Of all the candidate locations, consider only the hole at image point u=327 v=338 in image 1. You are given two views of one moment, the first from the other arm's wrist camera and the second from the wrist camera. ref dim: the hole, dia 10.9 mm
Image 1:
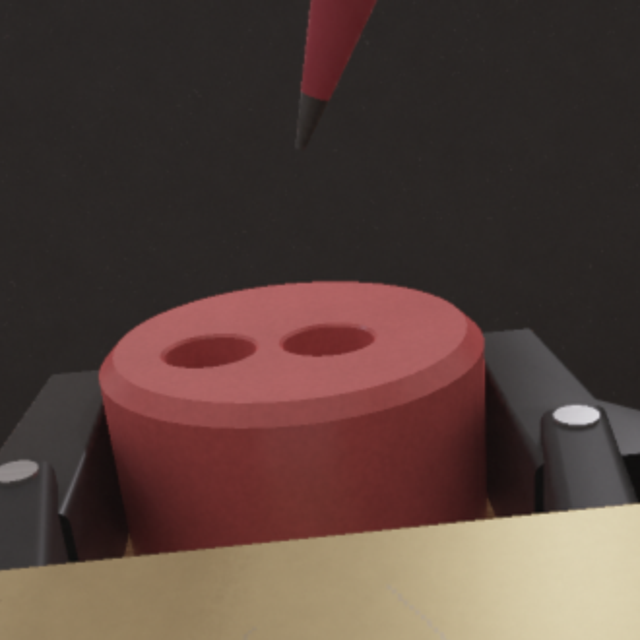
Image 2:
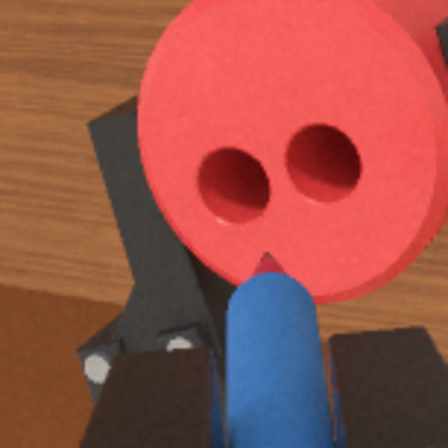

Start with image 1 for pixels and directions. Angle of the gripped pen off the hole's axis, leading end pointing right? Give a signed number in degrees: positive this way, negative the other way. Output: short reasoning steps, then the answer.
Leading end at [300, 148]
10 mm back along its center line: [327, 51]
If it were straight, that would be at [290, 45]
The difference has a component of 36.9 px right
At about 10.05 px/mm, that's 36.9 / 10.05 = 3.7 mm
Its tail end leans asin(3.7 / 10) = 22° that way, so its leading end points left
Answer: -22
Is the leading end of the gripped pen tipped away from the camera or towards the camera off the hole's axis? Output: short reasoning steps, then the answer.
If it were straight, the gripped pen would be seen about 81° from end-on
It's seen about 77° from end-on
Its tail end leans 81 - 77 = 4° towards the camera, so its leading end points away from the camera
Answer: away
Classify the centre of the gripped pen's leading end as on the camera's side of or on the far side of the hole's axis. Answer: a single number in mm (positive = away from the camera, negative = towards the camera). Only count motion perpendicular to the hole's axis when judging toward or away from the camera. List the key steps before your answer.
Image 1: leading end at [300, 148], hole at [327, 338]
Image 2: leading end at [267, 255], hole at [322, 164]
Let g be the gap along the axis, d the offset away from image 1's camera, and s the offset to the right in image 1
s ≈ -1.1 mm
In image 1 it looks 19.8 mm out along the axis: 0.94 g + 0.33 d = 19.8
In image 2 it looks 4.3 mm across the axis (down is positive): -0.91 d + 0.41 s = 4.3
Solving: g = 22.9 mm, d = -5.2 mm
Answer: -5.2
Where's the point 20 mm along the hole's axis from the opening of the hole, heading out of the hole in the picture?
[312, 165]
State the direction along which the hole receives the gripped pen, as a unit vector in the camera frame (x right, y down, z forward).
[0.07, 0.89, 0.44]
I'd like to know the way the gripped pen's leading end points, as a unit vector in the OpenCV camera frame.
[-0.30, 0.83, 0.47]
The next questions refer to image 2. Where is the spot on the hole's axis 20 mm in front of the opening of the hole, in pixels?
[270, 207]
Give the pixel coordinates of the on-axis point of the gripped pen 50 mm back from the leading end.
[278, 409]
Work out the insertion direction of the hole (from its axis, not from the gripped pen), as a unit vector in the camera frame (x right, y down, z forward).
[0.30, -0.44, 0.85]
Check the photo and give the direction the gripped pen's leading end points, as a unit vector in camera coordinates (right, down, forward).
[-0.08, -0.42, 0.90]
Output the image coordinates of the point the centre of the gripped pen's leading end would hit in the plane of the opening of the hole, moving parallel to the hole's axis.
[325, 203]
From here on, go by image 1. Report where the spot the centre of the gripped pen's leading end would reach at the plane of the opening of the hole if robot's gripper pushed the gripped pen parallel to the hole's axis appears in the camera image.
[319, 354]
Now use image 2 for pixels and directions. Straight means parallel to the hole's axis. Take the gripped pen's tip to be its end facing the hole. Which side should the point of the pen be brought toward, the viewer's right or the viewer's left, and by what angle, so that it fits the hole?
The viewer's right, 22°
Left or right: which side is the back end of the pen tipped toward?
Right
